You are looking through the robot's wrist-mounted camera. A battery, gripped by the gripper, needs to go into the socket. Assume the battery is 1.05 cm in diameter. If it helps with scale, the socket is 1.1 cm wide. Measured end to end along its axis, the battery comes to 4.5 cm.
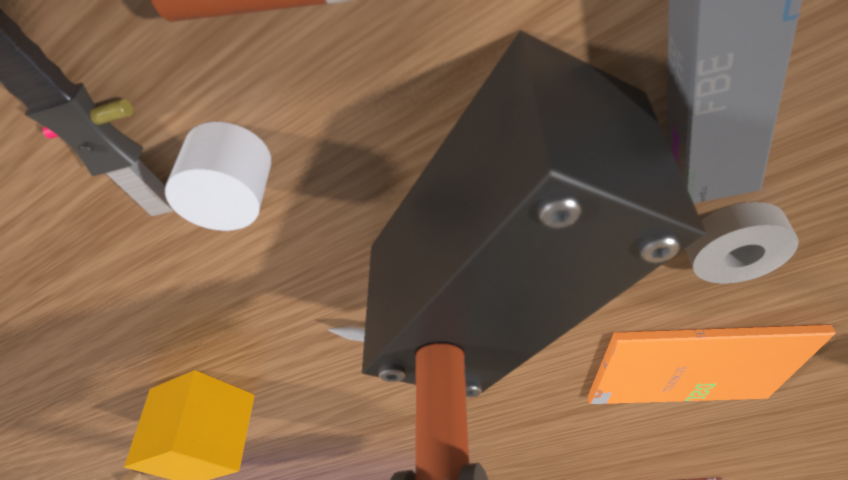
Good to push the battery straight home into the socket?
Yes. It's lined up and straight, so guide it straight in.
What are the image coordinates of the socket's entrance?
[439, 353]
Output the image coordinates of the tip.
[439, 354]
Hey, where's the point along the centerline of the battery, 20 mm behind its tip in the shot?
[441, 446]
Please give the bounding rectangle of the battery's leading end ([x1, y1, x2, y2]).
[417, 343, 462, 364]
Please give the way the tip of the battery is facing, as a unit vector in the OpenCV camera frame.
[-0.01, -0.77, 0.64]
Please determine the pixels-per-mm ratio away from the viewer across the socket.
2.1
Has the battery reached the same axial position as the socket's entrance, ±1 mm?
Yes
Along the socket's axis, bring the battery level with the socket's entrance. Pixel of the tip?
[439, 353]
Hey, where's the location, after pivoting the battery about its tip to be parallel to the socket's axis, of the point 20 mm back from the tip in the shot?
[442, 446]
